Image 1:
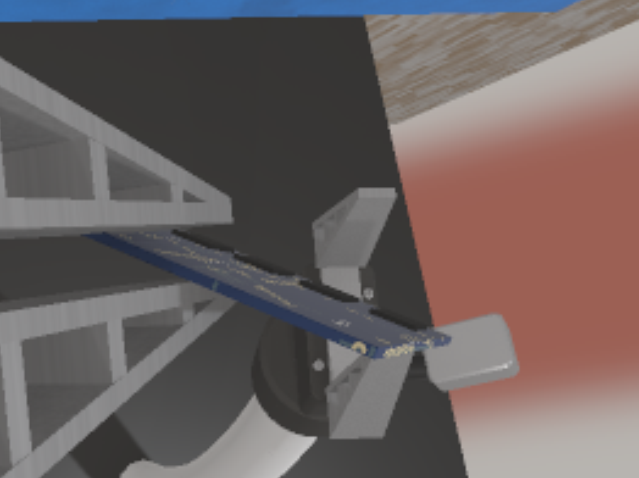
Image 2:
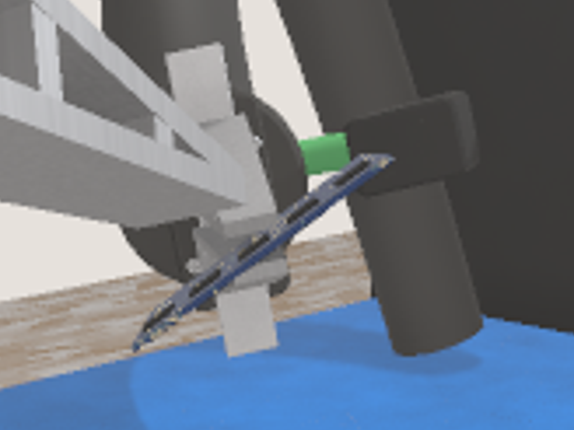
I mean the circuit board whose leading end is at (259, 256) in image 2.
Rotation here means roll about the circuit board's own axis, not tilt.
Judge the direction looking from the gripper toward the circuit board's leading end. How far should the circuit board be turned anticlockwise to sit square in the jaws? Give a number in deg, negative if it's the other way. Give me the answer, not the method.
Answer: 25
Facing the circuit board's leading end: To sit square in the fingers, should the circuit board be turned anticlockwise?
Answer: No
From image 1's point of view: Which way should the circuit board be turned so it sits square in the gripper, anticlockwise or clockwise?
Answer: Anticlockwise
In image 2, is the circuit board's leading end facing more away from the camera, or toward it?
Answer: Toward
